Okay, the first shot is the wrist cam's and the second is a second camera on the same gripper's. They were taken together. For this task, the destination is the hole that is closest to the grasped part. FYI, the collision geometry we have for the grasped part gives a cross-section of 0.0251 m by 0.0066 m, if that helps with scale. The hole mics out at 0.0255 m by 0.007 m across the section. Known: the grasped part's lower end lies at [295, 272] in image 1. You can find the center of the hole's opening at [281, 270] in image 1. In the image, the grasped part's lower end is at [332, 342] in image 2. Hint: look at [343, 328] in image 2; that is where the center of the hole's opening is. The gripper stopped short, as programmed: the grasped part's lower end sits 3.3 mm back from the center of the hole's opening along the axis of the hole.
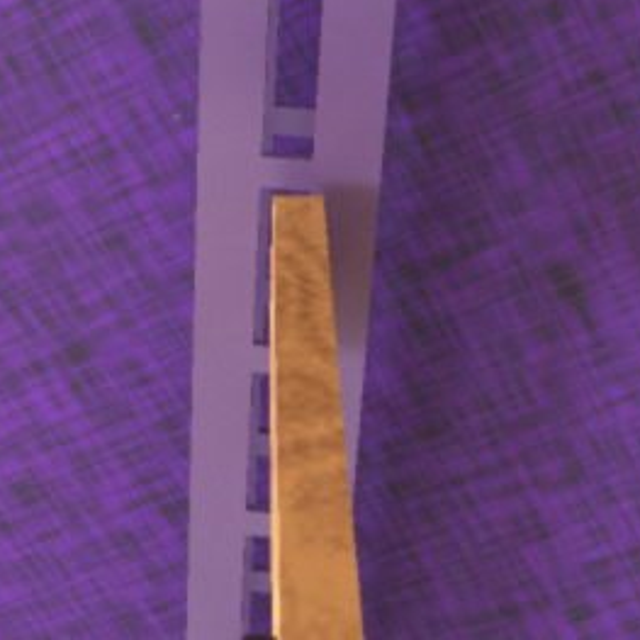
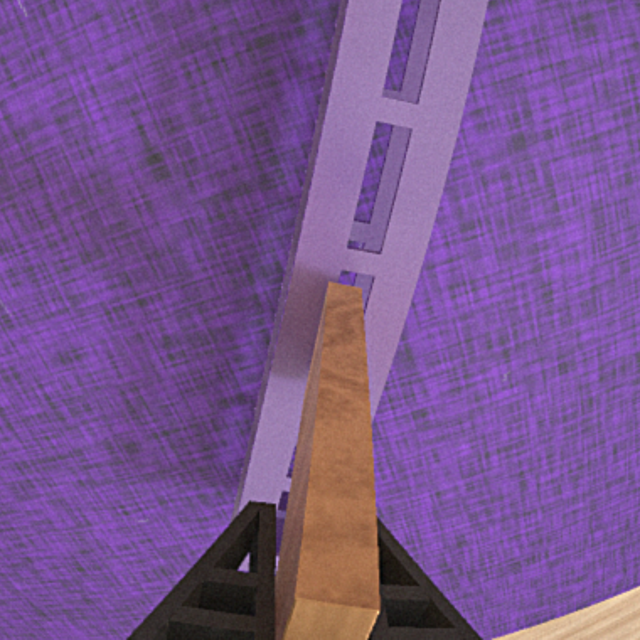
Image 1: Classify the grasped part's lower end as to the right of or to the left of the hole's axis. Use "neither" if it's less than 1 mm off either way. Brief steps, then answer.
Leading end at [295, 272], hole at [281, 270]
Gap along the axis ≈ 3.3 mm
Pushed straight in, it lands at [297, 259]
Its miss has a component of 14.2 px right
Scale that way ≈ 7.11 px/mm
Offset = 14.2 / 7.11 = 2.0 mm
So: right
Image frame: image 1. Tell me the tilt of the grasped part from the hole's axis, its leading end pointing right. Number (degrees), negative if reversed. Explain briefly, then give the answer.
Leading end at [295, 272]
50 mm back along its center line: [309, 597]
If it were straight, that would be at [254, 550]
The difference has a component of 62.7 px right
At about 10.6 px/mm, that's 62.7 / 10.6 = 5.9 mm
Its tail end leans asin(5.9 / 50) = 7° that way, so its leading end points left
So: -7
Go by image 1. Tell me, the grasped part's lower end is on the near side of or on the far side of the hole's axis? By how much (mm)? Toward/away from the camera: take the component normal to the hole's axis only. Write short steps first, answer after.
Image 1: leading end at [295, 272], hole at [281, 270]
Image 2: leading end at [332, 342], hole at [343, 328]
Let g be the gap along the axis, d the offset away from image 1's camera, and s the offset to the right in image 1
s ≈ 2.0 mm
In image 1 it looks -0.1 mm out along the axis: 0.52 g + 0.86 d - 0.01 s = -0.1
In image 2 it looks 2.5 mm out along the axis: 0.49 g - 0.78 d - 0.39 s = 2.5
Solving: g = 3.3 mm, d = -2.1 mm
So: 2.1 mm to the near side
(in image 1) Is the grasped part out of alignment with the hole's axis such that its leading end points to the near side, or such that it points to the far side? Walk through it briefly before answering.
Leading end at [295, 272]
50 mm back along its center line: [309, 597]
If it were straight, that would be at [254, 550]
The difference has a component of 42.5 px to the far side
At about 8.26 px/mm, that's 42.5 / 8.26 = 5.1 mm
Its tail end leans asin(5.1 / 50) = 6° that way, so its leading end points to the near side
So: near side
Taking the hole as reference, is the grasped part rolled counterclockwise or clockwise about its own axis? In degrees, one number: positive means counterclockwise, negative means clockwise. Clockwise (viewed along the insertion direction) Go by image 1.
1
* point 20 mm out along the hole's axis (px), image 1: [266, 354]
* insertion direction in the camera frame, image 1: [0.07, -0.33, 0.94]
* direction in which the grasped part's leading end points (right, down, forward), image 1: [-0.04, -0.44, 0.90]
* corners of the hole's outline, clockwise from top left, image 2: [341, 269], [375, 275], [345, 381], [313, 376]
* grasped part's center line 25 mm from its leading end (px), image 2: [328, 400]
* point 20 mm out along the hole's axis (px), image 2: [351, 382]
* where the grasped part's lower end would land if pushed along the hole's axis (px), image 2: [331, 334]
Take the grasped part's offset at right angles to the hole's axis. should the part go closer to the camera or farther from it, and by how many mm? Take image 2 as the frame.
closer to the camera, 1.0 mm
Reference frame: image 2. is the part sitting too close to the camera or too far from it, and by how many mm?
too far from the camera, 1.0 mm
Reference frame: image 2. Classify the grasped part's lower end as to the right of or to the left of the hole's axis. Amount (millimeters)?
2.7 mm left
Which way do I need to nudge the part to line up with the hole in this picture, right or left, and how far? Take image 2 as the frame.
Right, 2.7 mm
